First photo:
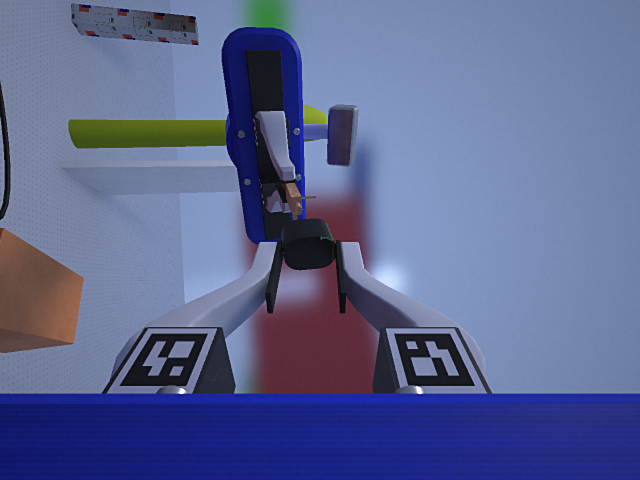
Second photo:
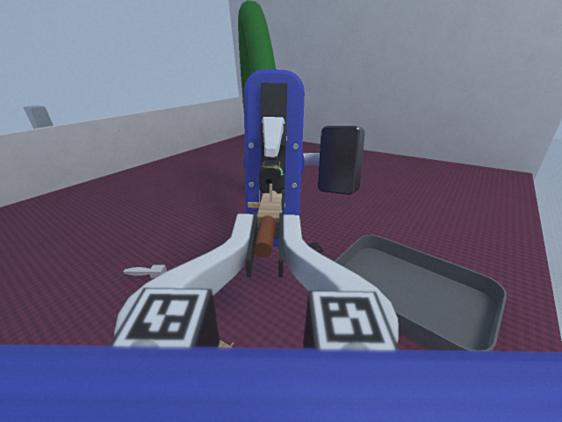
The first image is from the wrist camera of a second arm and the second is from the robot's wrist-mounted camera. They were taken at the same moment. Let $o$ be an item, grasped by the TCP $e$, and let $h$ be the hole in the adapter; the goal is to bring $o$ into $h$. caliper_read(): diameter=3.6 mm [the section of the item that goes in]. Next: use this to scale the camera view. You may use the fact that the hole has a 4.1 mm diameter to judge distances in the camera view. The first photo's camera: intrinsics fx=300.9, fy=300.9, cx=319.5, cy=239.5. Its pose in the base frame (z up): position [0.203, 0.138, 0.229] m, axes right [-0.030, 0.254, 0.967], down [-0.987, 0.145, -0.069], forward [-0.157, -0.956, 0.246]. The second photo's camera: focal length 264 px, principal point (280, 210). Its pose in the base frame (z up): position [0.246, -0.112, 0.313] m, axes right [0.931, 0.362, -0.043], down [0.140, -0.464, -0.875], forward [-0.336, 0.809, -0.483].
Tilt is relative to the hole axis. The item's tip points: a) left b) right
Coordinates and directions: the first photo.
b
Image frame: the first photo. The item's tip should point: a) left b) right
a
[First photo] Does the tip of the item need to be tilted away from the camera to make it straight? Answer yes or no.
yes
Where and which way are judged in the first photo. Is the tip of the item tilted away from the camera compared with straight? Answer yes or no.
no
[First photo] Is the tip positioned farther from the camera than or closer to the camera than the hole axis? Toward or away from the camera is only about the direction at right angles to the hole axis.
Closer
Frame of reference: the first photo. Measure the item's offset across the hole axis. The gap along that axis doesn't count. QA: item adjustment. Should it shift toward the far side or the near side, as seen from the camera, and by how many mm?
Far side, 3.0 mm
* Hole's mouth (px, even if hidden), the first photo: (303, 235)
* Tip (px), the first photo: (298, 209)
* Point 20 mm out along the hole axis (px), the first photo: (298, 214)
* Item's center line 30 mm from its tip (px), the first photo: (289, 189)
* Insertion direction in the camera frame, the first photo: [0.16, 0.50, -0.85]
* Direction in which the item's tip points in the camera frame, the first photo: [0.22, 0.45, -0.86]
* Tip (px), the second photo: (273, 193)
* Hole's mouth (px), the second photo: (268, 182)
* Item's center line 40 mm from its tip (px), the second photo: (265, 235)
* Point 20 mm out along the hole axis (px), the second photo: (267, 194)
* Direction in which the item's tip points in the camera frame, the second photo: [0.05, -0.45, 0.89]
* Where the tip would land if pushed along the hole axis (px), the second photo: (274, 182)
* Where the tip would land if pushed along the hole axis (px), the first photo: (303, 229)
